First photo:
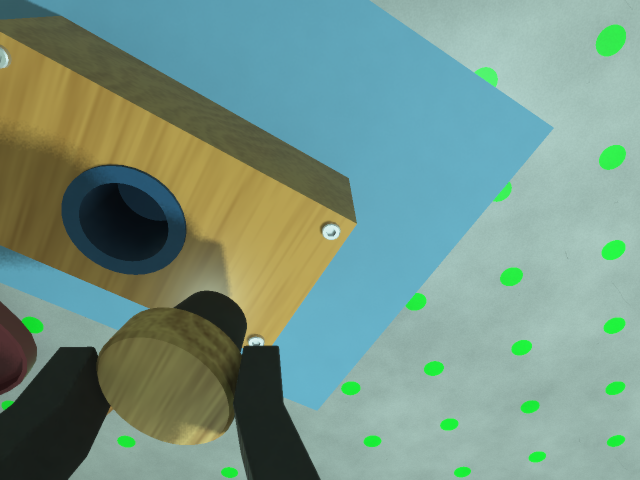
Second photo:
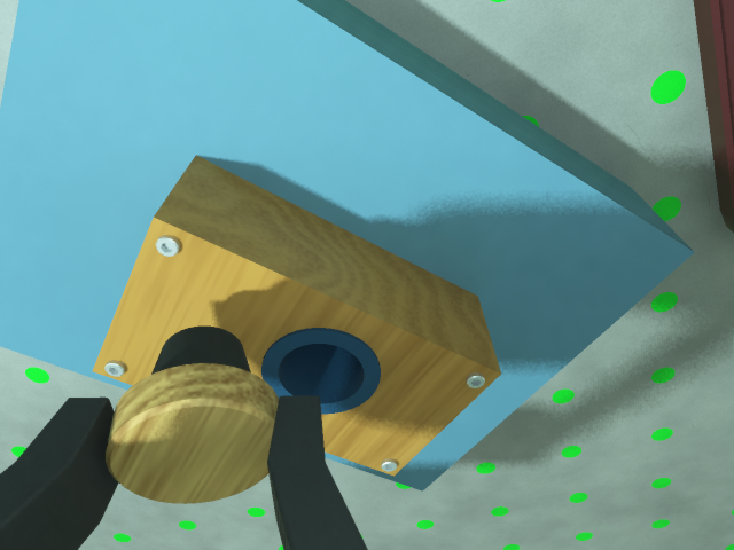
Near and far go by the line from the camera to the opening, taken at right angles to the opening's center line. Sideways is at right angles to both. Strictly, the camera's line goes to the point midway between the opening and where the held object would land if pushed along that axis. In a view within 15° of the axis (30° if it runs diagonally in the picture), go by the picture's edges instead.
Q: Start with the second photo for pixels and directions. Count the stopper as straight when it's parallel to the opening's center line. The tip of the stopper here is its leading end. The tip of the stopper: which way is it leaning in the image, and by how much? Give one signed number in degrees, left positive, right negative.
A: 12°
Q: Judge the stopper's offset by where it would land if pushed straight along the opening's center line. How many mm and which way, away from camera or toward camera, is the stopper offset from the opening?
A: 15.4 mm toward the camera.
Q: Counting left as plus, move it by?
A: -31.2 mm
